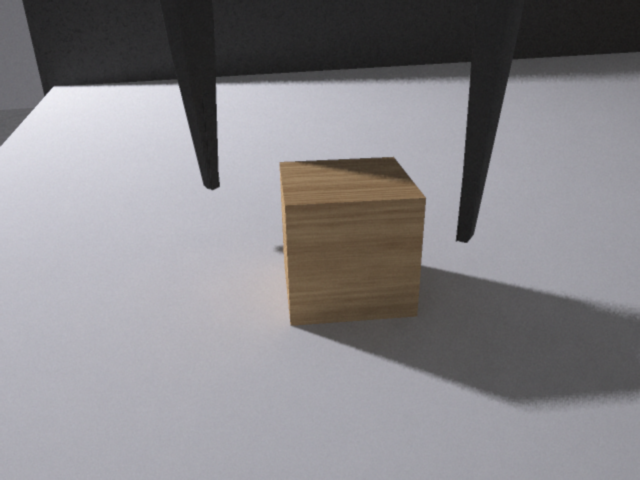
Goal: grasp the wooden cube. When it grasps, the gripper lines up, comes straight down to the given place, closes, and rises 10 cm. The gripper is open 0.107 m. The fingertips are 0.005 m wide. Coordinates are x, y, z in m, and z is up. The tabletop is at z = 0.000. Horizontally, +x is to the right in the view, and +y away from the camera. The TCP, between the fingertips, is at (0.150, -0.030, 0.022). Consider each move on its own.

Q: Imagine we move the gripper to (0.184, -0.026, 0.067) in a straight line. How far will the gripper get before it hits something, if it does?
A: All the way

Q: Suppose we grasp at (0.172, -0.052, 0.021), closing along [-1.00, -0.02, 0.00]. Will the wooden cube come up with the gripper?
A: Yes.

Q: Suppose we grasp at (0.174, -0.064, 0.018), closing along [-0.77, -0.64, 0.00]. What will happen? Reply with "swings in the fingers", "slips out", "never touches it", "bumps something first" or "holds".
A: slips out

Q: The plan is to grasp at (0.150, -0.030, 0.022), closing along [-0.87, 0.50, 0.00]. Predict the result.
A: It slips out as the fingers close.

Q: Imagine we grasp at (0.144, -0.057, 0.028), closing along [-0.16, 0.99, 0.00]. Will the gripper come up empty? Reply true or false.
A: false

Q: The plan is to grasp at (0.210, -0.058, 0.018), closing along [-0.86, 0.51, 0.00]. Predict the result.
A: A finger hits the wooden cube on the way in.

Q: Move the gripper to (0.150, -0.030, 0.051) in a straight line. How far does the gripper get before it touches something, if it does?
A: All the way

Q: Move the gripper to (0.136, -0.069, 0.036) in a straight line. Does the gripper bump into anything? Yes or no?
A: No

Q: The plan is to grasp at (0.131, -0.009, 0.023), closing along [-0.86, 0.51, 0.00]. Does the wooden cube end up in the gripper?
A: No.

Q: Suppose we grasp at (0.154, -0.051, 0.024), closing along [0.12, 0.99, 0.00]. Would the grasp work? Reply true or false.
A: true

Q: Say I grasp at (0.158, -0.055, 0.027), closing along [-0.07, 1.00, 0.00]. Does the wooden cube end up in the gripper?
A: Yes.

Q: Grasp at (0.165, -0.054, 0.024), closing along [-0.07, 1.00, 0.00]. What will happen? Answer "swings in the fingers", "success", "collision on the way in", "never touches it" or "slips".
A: success

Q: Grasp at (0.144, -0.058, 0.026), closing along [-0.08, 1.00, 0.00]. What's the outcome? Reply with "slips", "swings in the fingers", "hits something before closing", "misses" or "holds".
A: holds
